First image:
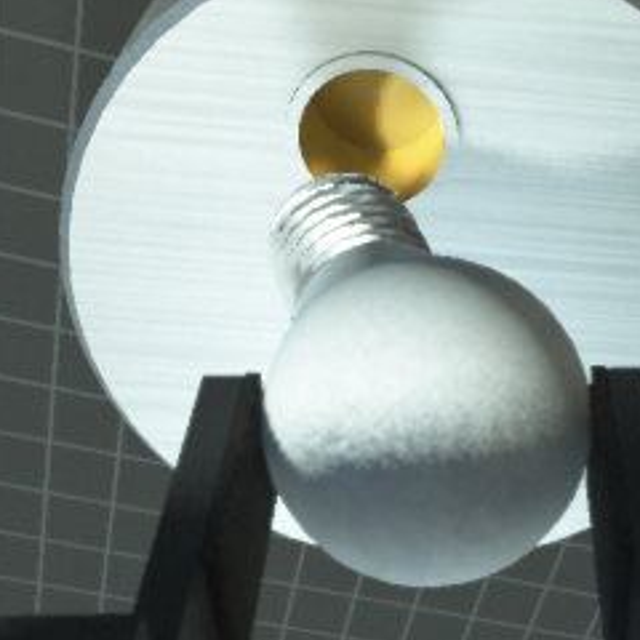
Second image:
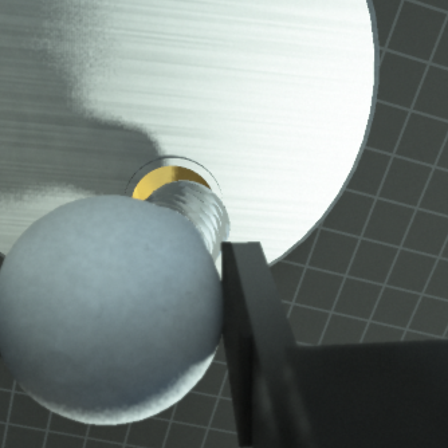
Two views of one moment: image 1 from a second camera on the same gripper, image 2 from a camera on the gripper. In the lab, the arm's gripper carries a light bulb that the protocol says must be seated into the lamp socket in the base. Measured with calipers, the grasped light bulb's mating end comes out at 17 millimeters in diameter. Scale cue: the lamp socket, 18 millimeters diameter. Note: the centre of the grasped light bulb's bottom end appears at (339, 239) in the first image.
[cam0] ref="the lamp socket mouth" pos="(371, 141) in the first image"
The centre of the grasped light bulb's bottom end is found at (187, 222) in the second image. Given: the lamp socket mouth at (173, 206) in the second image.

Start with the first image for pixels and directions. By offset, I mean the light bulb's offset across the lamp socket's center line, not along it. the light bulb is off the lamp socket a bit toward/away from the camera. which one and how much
away, 4 mm
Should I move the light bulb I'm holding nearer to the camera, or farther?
I should move it nearer.
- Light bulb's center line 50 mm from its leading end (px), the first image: (475, 520)
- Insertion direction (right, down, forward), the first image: [-0.02, -0.63, 0.77]
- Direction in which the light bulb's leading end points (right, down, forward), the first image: [-0.31, -0.61, 0.73]
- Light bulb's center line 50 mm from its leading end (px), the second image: (62, 364)
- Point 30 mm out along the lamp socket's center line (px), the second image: (172, 261)
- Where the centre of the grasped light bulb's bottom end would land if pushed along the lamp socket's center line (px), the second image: (186, 192)
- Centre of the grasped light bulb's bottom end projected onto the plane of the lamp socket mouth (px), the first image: (350, 165)
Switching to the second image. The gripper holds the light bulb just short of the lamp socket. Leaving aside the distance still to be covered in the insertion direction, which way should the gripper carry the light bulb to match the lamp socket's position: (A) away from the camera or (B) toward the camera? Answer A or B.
A
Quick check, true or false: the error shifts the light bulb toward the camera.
True
